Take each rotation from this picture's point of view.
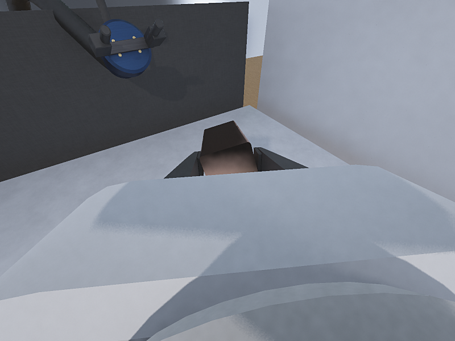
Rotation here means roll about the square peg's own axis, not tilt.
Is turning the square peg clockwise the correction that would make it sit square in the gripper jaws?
Yes
